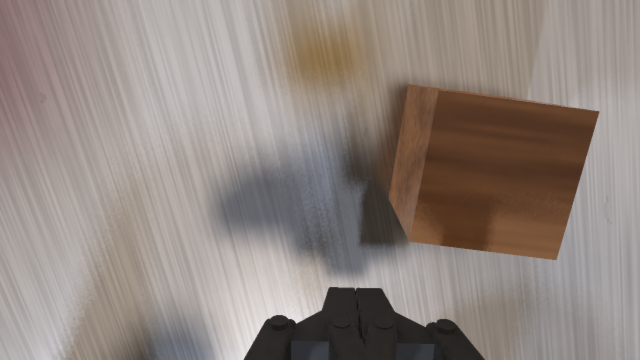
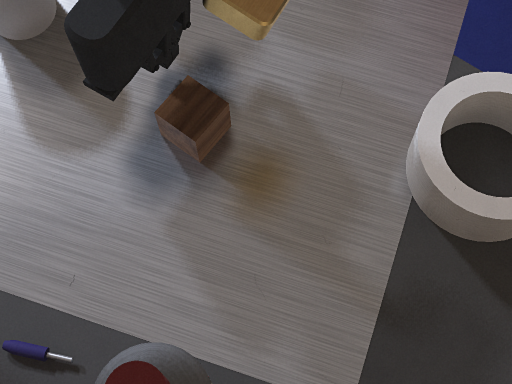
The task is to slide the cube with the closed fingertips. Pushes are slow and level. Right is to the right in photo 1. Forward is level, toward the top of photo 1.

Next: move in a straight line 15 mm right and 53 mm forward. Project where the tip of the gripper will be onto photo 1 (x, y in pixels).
[415, 137]

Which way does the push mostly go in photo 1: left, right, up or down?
up

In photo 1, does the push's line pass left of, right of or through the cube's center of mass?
Left of it

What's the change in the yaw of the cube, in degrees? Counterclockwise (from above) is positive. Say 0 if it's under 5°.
-29

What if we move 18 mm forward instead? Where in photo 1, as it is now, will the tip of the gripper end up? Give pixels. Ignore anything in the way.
[355, 258]

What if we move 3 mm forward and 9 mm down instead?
[352, 287]

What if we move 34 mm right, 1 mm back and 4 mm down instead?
[464, 310]
